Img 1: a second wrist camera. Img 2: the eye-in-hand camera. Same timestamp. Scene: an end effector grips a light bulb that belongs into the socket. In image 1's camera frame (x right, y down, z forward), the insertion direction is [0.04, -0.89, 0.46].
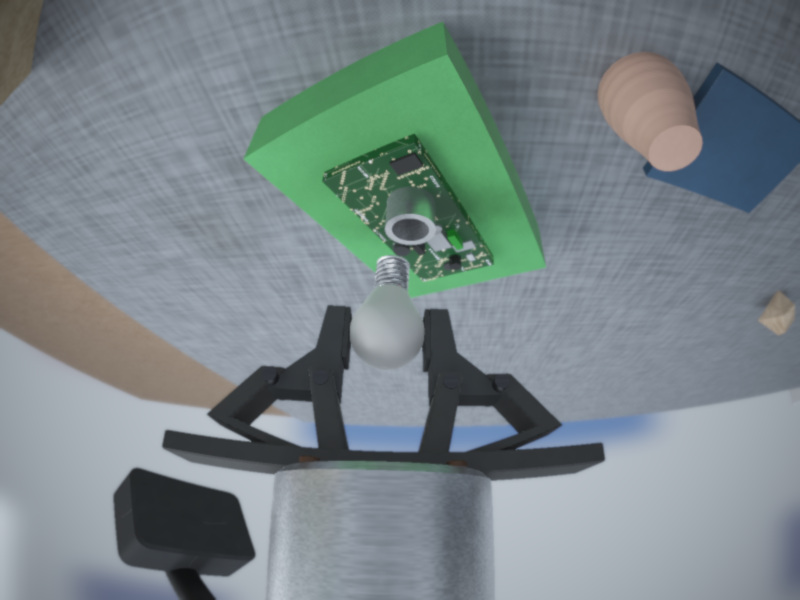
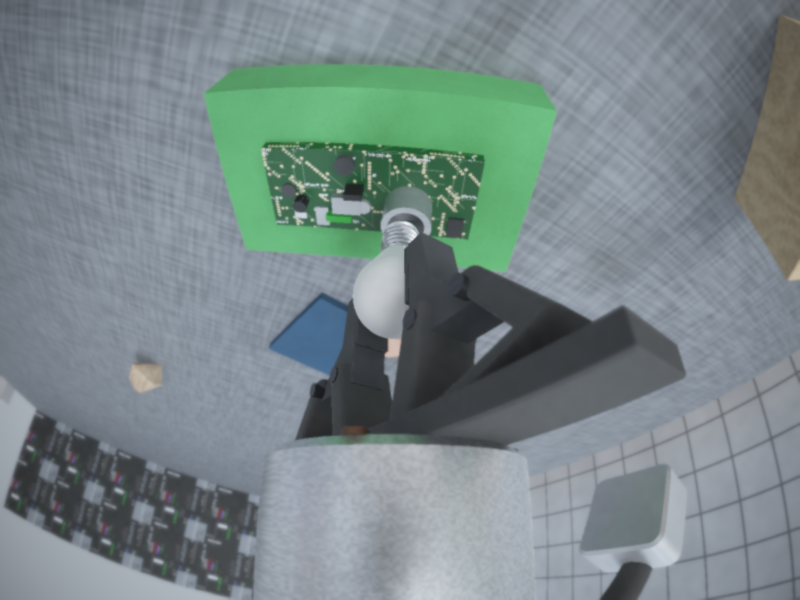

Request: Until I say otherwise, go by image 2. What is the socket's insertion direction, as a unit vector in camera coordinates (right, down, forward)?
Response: [0.08, -0.78, 0.62]

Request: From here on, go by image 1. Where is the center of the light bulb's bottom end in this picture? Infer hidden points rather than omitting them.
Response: [393, 263]

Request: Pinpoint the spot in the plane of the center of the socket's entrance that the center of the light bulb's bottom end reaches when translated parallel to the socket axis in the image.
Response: [394, 236]

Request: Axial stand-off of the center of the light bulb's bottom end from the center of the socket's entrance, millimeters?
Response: 11.8 mm

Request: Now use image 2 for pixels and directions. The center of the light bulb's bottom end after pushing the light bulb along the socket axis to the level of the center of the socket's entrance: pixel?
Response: [403, 211]

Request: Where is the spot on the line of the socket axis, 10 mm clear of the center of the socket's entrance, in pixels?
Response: [403, 246]

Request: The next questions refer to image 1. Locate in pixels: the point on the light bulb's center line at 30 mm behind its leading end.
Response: [386, 343]

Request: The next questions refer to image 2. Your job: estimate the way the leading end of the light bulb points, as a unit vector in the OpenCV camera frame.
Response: [0.05, -0.77, 0.64]

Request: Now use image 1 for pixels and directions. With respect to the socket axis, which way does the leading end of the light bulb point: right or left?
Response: Right

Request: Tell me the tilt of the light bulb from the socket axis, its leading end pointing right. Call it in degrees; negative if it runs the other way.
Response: +2

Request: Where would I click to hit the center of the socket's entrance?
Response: [410, 230]

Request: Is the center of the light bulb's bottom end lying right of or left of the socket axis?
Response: Left

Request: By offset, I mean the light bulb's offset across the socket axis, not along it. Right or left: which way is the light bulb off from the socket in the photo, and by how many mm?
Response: Left, 5.6 mm

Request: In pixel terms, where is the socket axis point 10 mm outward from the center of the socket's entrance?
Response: [409, 253]

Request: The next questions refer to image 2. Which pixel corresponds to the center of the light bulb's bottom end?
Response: [401, 234]

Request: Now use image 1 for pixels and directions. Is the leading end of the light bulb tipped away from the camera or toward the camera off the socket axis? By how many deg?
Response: Away, 1°

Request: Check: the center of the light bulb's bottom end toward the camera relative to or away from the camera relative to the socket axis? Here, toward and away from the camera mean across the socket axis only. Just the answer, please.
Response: Away

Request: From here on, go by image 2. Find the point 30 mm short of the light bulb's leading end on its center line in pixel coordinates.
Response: [395, 306]

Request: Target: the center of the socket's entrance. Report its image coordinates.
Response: [405, 227]

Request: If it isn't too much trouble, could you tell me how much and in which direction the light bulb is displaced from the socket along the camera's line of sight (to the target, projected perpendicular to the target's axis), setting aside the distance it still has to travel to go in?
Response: 7.1 mm toward the camera

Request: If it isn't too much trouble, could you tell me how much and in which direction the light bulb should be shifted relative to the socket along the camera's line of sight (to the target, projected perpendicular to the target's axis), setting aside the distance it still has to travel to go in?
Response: 7.1 mm away from the camera

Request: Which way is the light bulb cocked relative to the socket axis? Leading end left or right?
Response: Left

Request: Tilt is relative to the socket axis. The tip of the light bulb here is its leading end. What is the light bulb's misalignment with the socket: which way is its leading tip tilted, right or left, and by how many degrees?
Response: Left, 2 degrees

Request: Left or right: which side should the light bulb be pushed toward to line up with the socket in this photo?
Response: right

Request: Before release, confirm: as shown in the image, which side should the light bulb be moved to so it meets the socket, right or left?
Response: Right
